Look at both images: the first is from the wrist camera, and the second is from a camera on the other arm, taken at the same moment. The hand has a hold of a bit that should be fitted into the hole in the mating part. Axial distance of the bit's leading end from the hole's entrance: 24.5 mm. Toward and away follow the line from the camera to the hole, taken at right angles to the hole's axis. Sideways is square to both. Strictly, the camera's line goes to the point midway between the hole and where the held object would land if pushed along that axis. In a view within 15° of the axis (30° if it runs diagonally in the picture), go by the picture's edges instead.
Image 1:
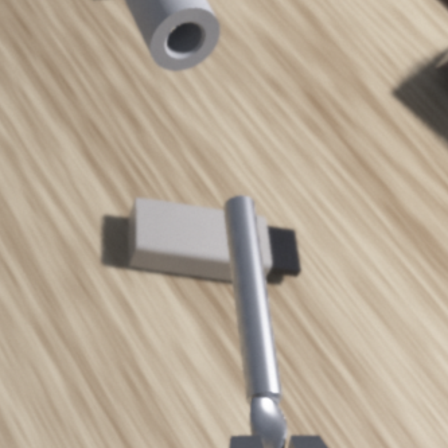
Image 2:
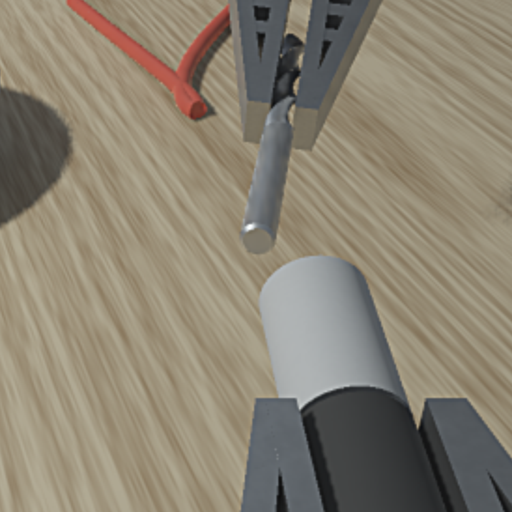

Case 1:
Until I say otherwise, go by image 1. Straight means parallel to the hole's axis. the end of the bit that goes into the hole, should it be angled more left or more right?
left
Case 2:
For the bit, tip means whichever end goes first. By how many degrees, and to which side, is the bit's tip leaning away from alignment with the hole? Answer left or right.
14 degrees, right
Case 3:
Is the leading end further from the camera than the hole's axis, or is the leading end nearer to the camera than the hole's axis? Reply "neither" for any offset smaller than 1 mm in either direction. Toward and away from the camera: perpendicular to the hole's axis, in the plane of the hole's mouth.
Further
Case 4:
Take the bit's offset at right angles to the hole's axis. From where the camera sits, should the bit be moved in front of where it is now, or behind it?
in front
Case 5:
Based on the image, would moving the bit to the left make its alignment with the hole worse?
Yes
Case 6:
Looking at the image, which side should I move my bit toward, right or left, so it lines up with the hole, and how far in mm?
Right, 4 mm
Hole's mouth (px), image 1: (185, 40)
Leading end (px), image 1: (238, 203)
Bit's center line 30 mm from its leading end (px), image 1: (263, 391)
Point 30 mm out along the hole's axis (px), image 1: (258, 178)
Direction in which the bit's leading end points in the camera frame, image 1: [-0.01, -0.86, 0.52]
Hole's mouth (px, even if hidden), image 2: (313, 299)
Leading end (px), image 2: (257, 240)
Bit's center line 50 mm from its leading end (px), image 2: (287, 86)
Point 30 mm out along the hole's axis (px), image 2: (270, 145)
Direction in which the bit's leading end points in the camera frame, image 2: [-0.24, 0.48, -0.85]
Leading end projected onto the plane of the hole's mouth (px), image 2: (288, 376)
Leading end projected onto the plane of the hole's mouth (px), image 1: (184, 95)
